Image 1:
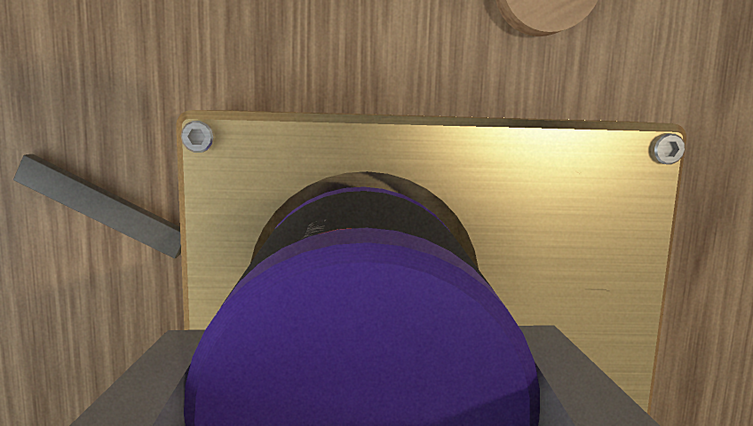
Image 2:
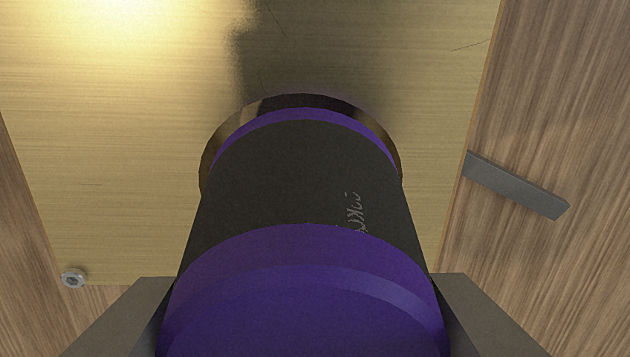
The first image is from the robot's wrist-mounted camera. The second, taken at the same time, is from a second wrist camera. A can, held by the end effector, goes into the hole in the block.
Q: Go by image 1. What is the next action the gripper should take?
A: It's lined up and straight, so push it straight in.
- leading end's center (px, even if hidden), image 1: (361, 290)
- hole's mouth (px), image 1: (364, 286)
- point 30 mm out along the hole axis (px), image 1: (365, 340)
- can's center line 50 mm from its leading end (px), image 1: (363, 408)
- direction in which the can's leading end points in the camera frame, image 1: [-0.03, -0.19, 0.98]
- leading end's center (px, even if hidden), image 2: (303, 189)
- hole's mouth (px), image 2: (301, 187)
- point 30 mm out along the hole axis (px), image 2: (301, 270)
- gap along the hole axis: 1.4 mm
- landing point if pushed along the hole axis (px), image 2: (303, 186)
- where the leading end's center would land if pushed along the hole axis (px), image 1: (361, 288)
